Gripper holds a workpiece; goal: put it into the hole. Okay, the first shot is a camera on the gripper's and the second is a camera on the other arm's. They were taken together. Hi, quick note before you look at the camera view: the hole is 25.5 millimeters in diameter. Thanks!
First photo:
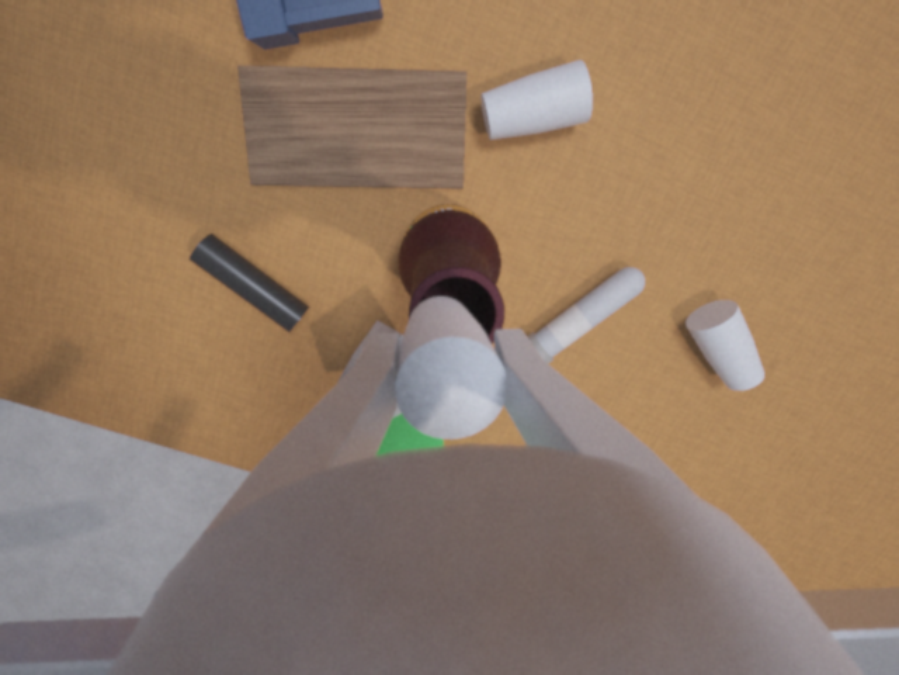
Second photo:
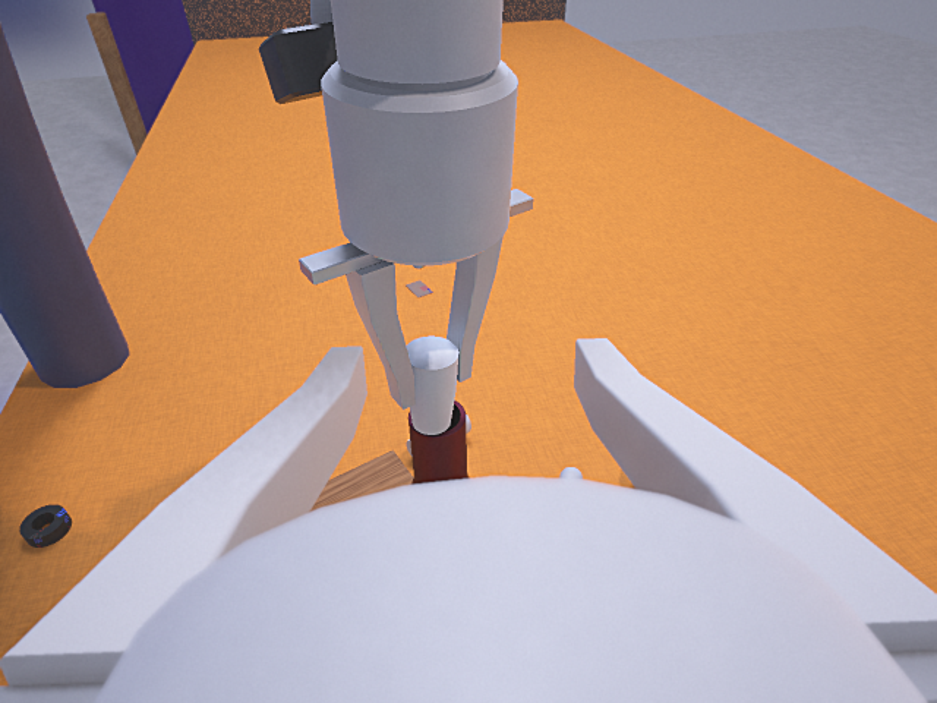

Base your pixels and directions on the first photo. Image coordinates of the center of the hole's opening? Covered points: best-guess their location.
(456, 315)

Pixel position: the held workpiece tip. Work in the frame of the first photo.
(440, 327)

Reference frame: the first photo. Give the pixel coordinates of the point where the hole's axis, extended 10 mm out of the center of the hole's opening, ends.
(458, 325)

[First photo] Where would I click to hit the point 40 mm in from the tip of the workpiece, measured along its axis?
(449, 379)

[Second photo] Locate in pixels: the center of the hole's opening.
(437, 415)

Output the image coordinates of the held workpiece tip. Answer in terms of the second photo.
(431, 421)

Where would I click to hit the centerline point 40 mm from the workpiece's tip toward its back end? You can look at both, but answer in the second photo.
(431, 361)

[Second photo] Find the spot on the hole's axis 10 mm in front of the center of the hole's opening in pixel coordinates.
(436, 402)

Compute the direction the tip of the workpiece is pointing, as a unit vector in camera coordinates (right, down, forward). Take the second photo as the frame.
[-0.03, 0.79, 0.61]

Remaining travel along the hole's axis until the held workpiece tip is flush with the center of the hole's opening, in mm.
1.8 mm

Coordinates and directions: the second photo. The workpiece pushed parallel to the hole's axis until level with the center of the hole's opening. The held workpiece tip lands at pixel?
(431, 423)

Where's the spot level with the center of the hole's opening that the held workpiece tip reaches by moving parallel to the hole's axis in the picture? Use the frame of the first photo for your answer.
(439, 325)

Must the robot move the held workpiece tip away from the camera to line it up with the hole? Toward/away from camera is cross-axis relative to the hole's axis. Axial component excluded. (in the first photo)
No

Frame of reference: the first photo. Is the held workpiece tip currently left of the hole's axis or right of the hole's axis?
Left

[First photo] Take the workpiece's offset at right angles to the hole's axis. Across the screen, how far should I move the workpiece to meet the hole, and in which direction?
5.8 mm to the right

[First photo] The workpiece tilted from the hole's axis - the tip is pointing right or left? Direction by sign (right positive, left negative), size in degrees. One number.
-3

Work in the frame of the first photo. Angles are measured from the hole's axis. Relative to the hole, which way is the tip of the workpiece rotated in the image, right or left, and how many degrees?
Left, 3 degrees

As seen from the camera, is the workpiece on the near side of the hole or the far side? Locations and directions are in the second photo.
near

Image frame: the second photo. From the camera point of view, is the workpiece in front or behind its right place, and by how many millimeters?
In front, 5.6 mm
